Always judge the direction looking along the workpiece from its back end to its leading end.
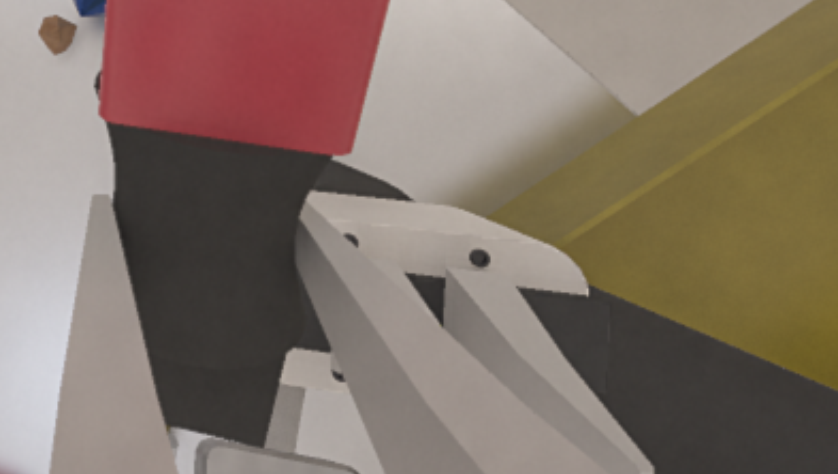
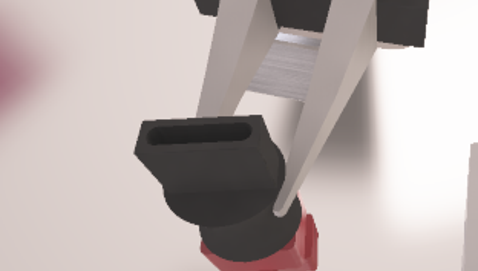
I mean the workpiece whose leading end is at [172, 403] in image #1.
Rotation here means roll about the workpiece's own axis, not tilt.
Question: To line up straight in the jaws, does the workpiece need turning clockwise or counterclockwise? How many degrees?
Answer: 14 deg counterclockwise
